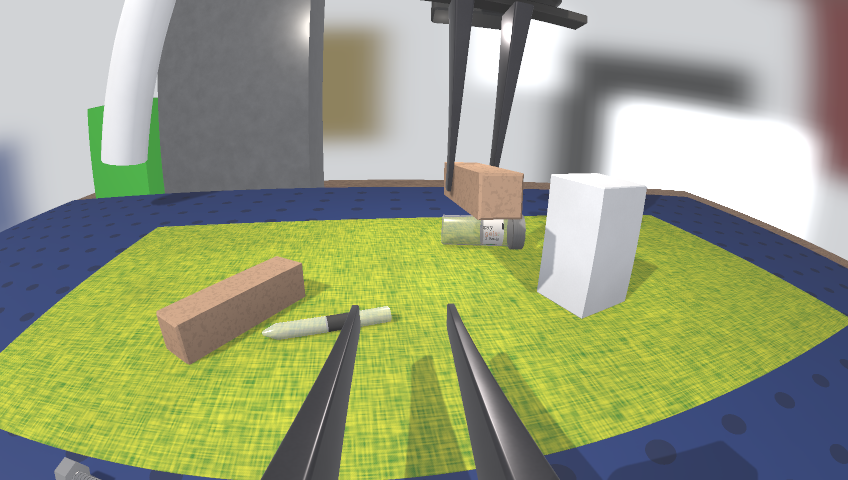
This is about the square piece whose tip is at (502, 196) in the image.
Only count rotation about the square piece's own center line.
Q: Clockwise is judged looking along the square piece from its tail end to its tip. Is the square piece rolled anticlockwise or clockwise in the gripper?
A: clockwise
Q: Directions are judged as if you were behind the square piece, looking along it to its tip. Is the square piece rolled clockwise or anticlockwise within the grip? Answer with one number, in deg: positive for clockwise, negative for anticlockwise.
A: +6
